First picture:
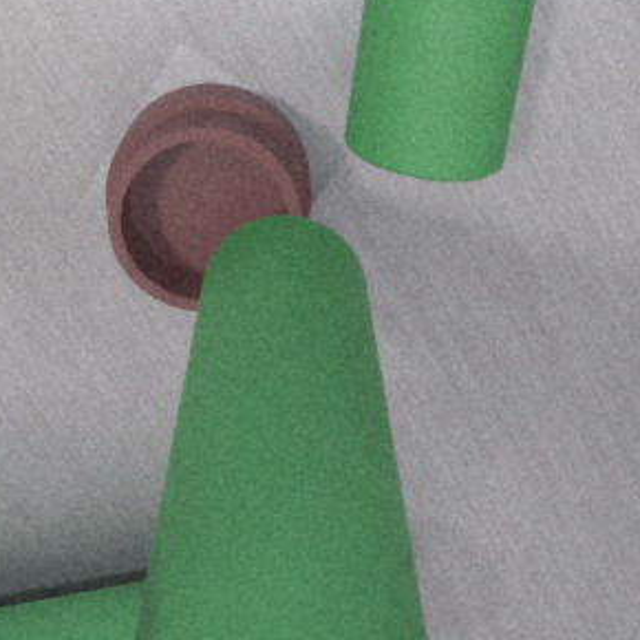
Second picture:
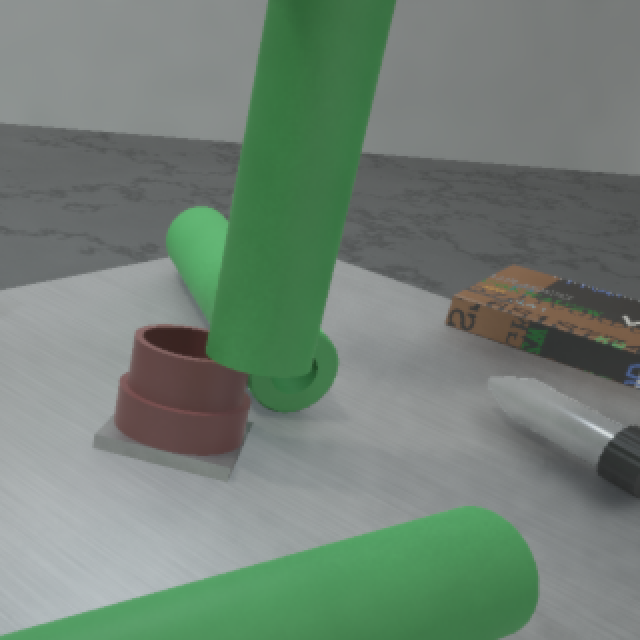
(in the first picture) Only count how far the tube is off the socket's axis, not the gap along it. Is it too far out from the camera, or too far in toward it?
Too far out from the camera, 10.5 mm.
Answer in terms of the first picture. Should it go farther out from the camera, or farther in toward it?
Farther in toward the camera, 10.5 mm.
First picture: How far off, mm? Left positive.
-12.9 mm
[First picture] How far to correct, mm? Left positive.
12.9 mm
